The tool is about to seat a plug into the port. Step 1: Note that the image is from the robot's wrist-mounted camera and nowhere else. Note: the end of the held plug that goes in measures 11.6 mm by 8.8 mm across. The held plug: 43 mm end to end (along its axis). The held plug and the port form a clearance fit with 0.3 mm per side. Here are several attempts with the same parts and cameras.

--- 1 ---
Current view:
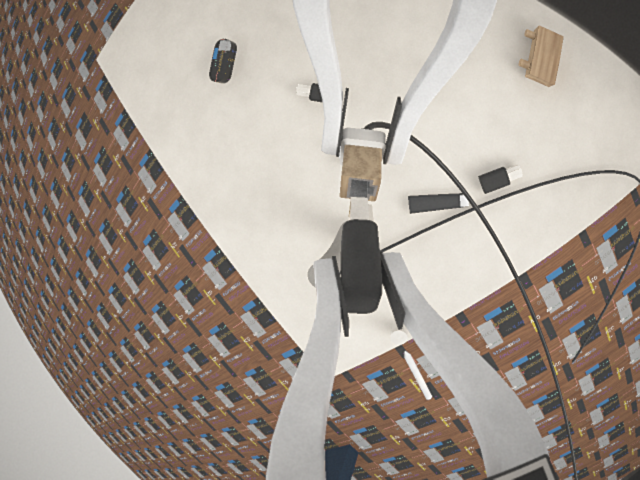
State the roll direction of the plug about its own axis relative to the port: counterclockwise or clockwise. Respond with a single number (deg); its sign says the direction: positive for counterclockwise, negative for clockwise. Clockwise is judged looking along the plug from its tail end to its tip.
0.0

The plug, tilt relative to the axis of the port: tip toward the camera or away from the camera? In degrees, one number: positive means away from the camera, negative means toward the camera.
15.9
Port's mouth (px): (359,189)
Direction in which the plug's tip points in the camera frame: [0.05, -0.75, 0.65]

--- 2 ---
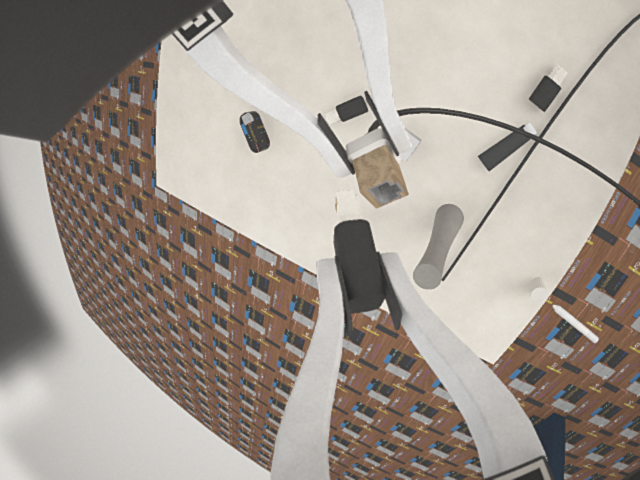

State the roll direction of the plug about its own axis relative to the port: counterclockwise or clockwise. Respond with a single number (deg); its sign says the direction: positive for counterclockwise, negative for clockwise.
-33.2

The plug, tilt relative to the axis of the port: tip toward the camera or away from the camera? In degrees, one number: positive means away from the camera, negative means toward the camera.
0.7
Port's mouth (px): (385,193)
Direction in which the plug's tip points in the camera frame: [-0.13, -0.87, 0.48]

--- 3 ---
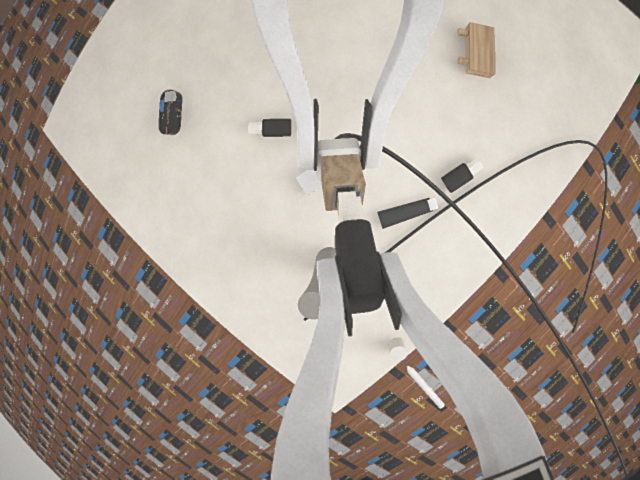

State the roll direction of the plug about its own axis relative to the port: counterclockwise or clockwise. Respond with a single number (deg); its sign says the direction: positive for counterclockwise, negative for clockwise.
0.0

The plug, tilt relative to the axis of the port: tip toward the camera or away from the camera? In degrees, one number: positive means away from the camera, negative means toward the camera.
0.0
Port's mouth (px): (344,197)
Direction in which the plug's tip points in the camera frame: [-0.10, -0.84, 0.53]
